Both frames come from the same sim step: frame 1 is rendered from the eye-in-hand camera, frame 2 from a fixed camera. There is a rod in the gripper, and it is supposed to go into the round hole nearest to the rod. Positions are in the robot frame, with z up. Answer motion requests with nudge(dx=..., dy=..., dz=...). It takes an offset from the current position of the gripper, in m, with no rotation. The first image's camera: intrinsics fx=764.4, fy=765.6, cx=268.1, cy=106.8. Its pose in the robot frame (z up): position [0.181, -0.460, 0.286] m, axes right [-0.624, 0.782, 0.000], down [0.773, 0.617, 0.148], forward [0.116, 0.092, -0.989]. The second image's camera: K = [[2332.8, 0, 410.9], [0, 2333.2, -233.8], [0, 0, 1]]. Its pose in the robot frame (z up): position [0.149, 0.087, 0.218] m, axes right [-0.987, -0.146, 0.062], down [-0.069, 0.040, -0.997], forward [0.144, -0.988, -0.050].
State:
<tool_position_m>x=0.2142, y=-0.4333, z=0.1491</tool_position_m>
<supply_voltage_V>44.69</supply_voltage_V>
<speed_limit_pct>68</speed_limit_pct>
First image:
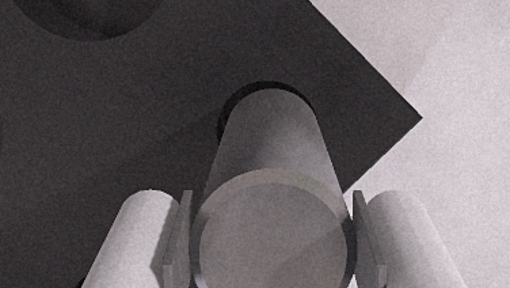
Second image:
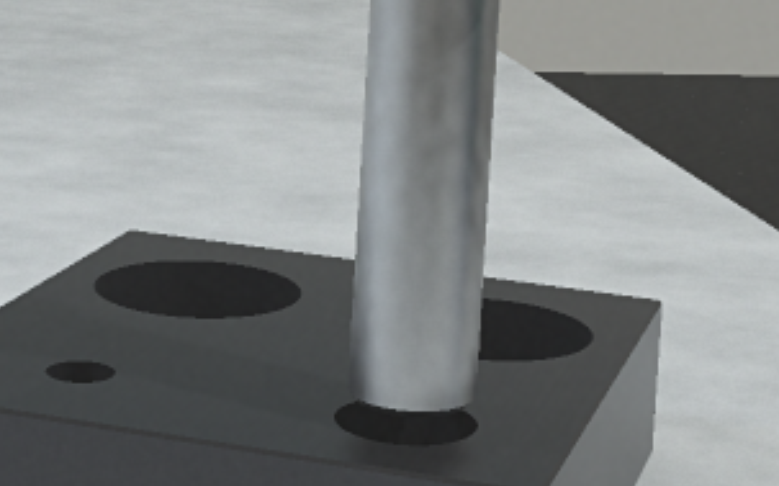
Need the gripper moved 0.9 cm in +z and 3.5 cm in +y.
nudge(dx=0.0000, dy=0.0350, dz=0.0090)
